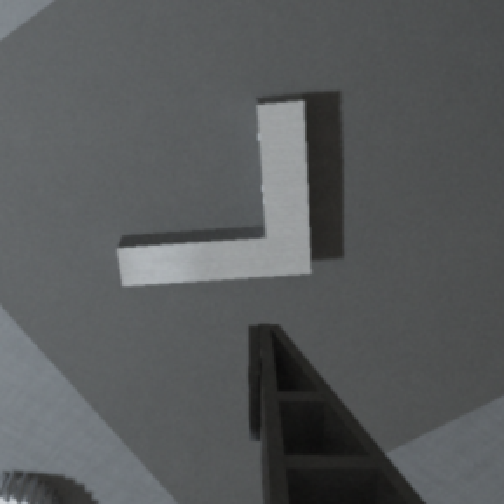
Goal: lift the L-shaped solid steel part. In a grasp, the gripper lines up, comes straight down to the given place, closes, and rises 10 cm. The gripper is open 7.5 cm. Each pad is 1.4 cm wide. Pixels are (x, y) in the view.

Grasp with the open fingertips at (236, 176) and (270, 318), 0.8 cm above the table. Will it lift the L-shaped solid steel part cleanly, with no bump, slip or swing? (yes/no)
yes
